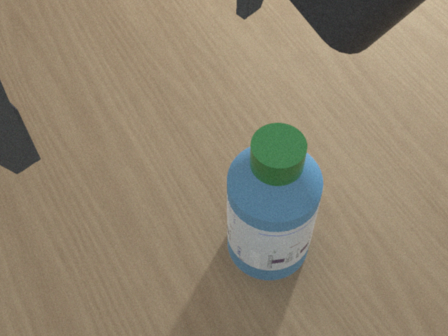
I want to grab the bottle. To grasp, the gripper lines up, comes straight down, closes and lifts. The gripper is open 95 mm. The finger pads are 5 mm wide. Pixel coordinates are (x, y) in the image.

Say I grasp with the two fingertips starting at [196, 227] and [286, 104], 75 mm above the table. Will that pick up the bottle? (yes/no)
no
